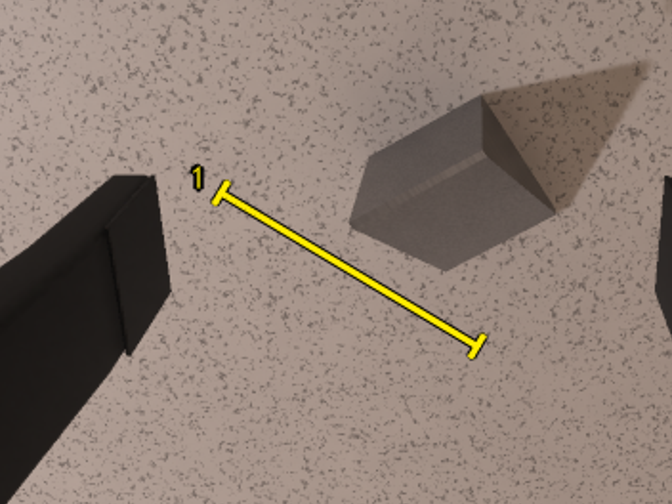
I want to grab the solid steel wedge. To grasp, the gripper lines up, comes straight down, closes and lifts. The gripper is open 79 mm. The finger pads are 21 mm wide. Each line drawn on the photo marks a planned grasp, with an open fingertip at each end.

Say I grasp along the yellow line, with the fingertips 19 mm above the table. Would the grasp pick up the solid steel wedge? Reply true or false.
false
